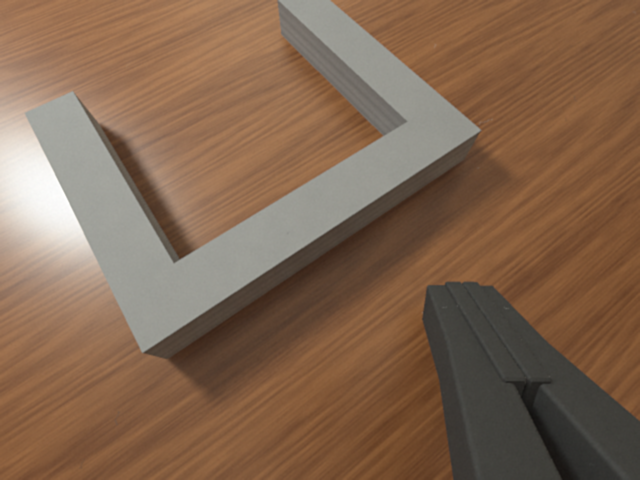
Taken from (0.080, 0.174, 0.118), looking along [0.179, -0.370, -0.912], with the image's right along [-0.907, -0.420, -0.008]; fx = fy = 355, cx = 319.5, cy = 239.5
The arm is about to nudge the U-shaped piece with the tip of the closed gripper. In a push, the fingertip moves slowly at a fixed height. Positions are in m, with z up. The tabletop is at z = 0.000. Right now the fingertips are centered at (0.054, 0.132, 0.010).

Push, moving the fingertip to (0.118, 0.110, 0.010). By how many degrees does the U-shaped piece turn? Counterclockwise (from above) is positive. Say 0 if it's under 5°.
0

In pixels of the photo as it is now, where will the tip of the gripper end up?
(300, 176)
